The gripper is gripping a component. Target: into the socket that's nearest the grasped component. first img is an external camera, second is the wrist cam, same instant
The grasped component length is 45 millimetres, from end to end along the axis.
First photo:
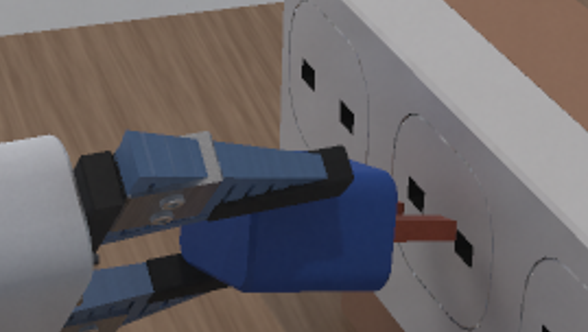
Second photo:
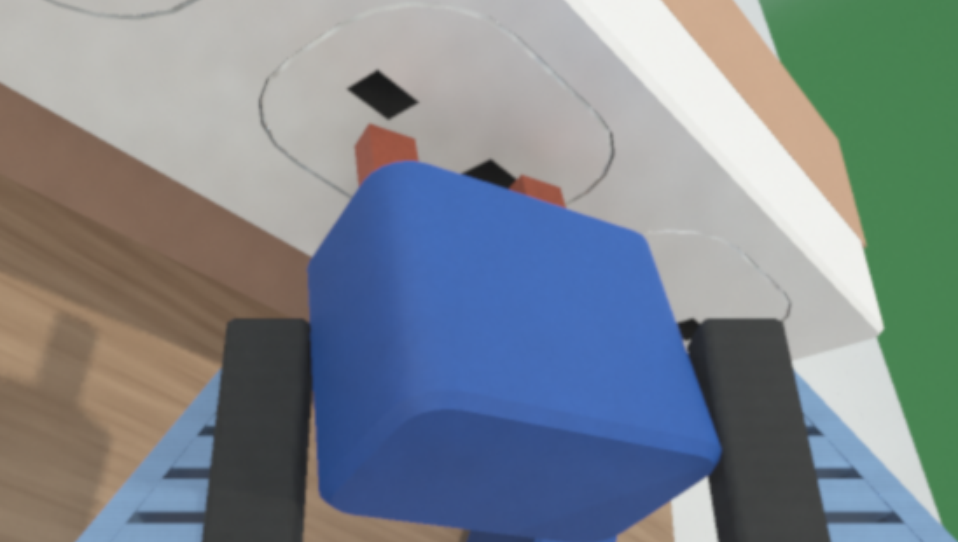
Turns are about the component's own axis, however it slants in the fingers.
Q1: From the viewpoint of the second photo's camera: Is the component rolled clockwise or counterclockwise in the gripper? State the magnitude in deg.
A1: Clockwise, 29°

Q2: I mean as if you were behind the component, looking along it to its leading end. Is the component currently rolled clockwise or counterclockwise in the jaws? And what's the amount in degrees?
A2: Clockwise, 29°
